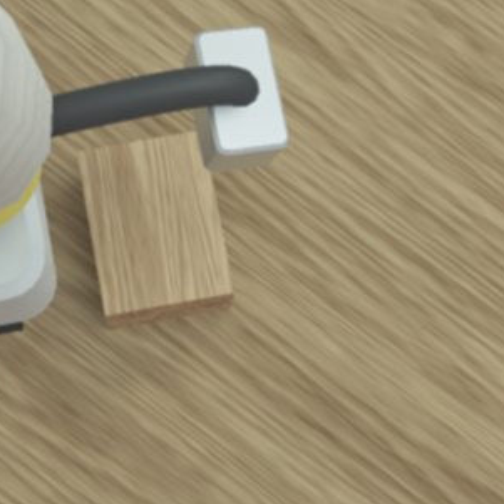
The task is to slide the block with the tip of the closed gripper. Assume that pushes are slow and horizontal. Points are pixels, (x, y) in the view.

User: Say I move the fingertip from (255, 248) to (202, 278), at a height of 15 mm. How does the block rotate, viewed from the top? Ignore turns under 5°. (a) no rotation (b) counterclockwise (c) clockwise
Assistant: c
